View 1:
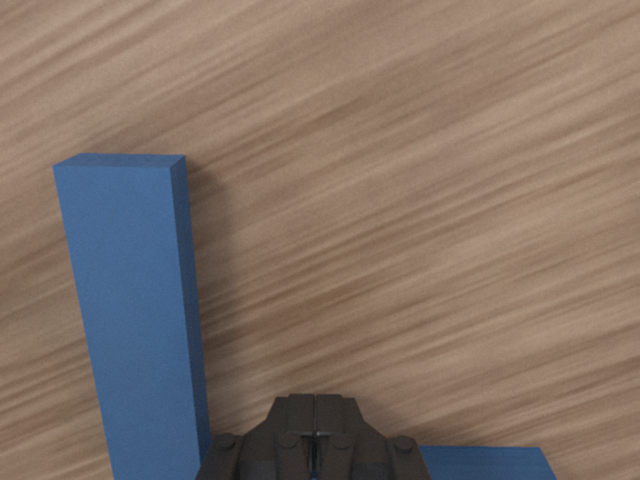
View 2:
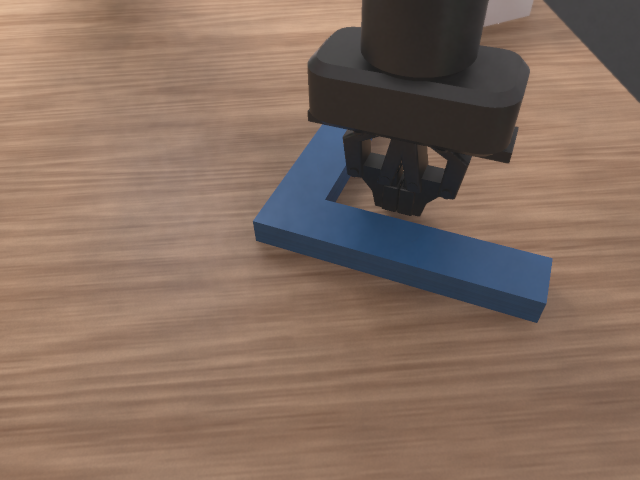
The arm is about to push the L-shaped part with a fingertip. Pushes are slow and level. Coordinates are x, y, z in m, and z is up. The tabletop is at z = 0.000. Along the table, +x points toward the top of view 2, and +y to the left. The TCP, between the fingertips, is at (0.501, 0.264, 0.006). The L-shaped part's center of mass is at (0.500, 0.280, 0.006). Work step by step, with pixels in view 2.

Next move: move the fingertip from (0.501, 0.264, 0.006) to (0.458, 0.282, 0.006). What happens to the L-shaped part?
Center of mass: (367, 203)
Path: (400, 204) to (369, 270)
Looking along the push, its line passes 0.015 m left of the center of mass.
Pushing on the left turns it clockwise.
Answer: It slides, and turns clockwise by about 10° (seen from above).
